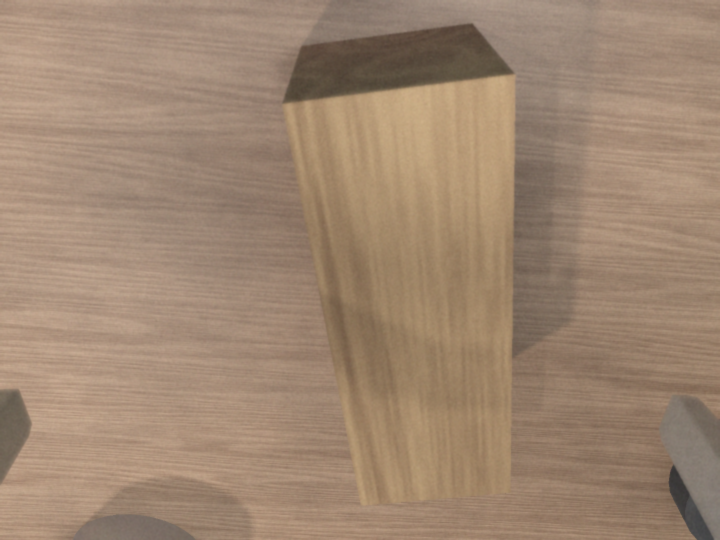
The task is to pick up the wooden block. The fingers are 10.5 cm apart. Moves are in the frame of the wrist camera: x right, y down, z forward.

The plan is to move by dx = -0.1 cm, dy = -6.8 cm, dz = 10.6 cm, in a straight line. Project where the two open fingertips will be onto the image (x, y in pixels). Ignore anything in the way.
(195, 135) and (505, 140)

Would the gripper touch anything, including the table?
Yes.

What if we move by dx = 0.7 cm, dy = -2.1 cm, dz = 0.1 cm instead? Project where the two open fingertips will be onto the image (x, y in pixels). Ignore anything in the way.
(71, 279) and (705, 286)
